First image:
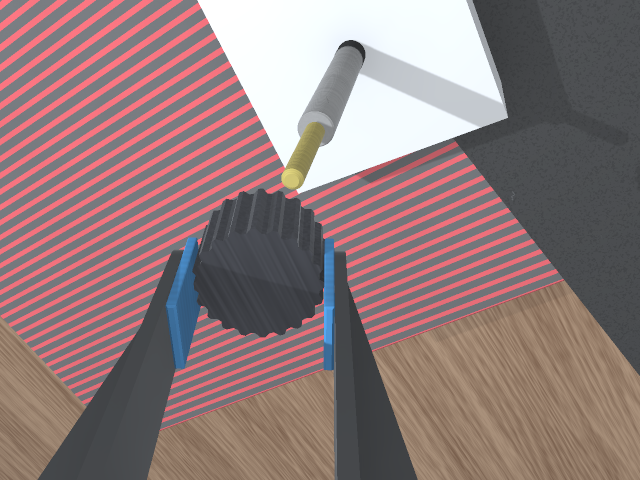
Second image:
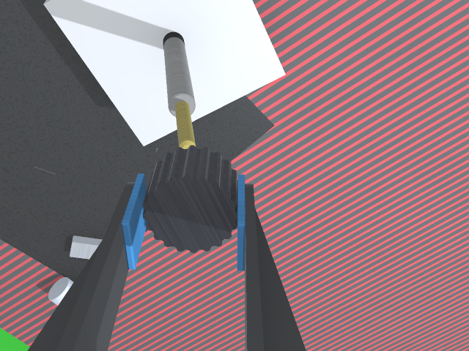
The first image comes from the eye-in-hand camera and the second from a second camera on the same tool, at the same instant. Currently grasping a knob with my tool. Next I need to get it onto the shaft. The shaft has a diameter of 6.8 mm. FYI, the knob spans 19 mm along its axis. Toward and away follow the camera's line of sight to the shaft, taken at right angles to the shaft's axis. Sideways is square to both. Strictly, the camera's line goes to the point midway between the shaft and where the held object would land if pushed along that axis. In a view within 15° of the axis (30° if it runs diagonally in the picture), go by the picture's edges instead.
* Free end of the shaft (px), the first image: [291, 181]
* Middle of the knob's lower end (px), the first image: [264, 242]
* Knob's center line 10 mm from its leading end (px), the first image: [261, 264]
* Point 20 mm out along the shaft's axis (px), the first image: [276, 213]
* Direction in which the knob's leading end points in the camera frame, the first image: [0.01, -0.53, 0.85]
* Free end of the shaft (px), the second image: [187, 149]
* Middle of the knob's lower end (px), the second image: [195, 183]
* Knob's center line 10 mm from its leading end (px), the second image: [192, 200]
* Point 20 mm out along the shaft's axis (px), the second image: [191, 176]
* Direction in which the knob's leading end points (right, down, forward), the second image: [0.01, -0.53, 0.85]
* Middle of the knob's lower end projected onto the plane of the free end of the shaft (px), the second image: [189, 142]
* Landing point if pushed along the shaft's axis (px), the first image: [289, 190]
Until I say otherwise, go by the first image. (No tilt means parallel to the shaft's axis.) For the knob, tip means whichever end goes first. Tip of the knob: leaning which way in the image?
Left
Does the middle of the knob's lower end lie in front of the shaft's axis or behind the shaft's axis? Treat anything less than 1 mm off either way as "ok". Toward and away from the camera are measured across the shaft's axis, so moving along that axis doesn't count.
Behind
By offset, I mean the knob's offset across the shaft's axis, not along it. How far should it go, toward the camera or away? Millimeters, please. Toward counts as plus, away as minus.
+3.2 mm
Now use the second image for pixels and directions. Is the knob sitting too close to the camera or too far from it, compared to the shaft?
Too close
